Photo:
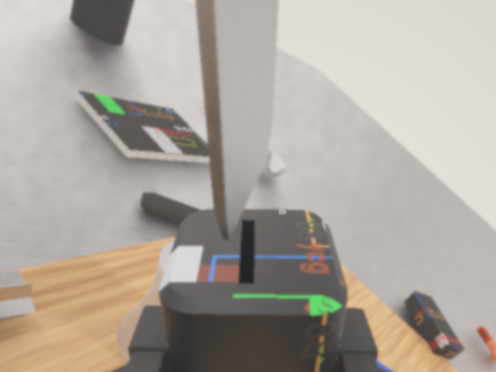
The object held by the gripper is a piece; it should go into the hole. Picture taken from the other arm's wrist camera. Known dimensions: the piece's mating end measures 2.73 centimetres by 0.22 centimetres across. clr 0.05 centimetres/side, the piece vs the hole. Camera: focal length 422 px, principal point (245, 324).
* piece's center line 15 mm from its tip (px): (245, 122)
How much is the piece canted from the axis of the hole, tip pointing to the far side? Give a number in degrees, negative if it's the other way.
+17
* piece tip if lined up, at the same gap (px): (247, 187)
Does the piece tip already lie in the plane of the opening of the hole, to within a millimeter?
no
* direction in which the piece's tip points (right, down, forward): [0.01, 0.56, 0.83]
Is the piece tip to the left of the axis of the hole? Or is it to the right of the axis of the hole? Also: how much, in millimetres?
0.3 mm left
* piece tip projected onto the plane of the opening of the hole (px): (246, 259)
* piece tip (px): (246, 197)
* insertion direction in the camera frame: [0.00, 0.78, 0.63]
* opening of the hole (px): (247, 247)
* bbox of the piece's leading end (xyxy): [223, 161, 266, 240]
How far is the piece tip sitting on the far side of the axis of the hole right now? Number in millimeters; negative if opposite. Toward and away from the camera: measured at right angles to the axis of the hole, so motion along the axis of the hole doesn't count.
-5.2
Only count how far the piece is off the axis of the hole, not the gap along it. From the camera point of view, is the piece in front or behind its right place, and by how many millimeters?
In front, 5.2 mm
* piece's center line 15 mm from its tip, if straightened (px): (246, 111)
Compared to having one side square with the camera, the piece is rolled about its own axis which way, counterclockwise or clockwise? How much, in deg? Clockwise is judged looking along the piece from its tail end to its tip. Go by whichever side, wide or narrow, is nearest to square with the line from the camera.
18° clockwise
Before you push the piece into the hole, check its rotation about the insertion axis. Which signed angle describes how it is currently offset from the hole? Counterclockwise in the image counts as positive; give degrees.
-16°
